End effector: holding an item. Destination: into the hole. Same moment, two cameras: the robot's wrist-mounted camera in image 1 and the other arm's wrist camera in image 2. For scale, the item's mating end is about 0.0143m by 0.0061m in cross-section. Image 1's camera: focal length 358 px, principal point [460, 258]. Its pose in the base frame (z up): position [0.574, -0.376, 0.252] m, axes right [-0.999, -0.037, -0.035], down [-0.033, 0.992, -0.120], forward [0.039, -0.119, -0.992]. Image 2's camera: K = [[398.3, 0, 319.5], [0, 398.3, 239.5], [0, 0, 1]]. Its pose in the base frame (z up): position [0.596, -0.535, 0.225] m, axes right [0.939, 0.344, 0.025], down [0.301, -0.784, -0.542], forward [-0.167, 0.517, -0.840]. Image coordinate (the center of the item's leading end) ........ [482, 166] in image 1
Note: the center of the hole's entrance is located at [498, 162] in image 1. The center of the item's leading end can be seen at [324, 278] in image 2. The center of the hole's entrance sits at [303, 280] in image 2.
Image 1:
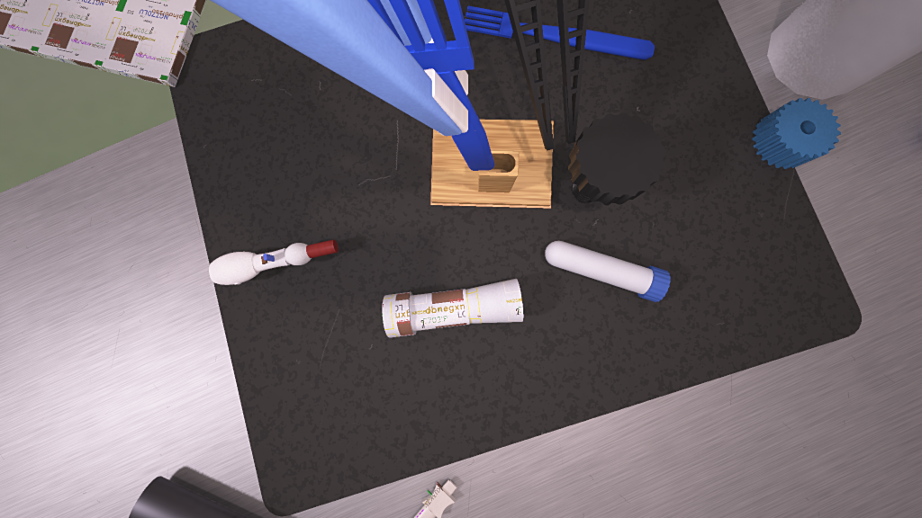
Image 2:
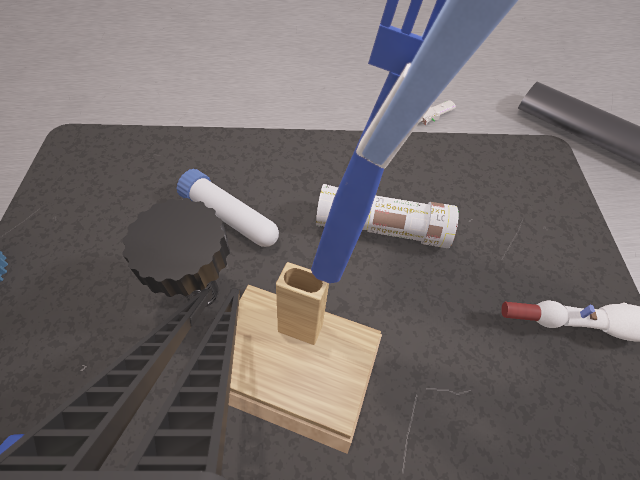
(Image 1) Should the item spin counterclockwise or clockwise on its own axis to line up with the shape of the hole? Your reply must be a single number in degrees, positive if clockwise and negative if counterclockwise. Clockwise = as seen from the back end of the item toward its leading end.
2

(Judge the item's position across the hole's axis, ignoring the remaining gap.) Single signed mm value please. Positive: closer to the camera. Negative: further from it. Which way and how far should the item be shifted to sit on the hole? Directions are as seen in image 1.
-4

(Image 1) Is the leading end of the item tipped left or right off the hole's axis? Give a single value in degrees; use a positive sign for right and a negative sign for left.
7

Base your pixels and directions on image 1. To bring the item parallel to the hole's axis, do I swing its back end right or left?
right

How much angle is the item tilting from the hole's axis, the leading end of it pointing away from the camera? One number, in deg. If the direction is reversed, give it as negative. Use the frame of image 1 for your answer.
1

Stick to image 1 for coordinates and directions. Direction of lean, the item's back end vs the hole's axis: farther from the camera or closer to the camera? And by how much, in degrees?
1° closer

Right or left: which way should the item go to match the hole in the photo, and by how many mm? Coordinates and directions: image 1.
Right, 9 mm

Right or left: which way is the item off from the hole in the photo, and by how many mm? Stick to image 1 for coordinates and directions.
Left, 9 mm
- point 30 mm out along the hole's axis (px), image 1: [502, 145]
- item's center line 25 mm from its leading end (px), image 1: [476, 153]
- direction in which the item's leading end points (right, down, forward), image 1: [0.17, 0.00, 0.99]
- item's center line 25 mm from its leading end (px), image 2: [335, 247]
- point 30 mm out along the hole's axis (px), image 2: [305, 240]
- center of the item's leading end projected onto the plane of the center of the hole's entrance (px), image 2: [323, 281]
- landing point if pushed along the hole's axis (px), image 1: [482, 168]

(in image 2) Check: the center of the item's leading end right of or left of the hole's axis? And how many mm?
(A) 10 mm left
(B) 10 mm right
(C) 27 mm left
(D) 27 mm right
B
